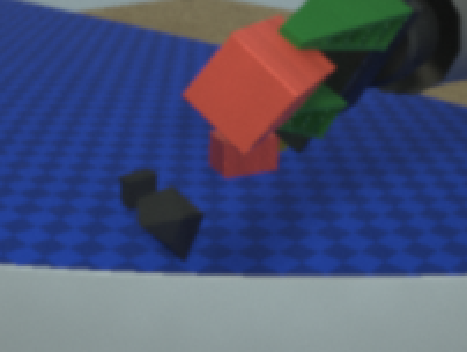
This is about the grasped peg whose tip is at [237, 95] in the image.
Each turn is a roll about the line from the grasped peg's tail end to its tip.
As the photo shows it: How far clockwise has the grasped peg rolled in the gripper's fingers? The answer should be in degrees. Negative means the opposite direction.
7.4
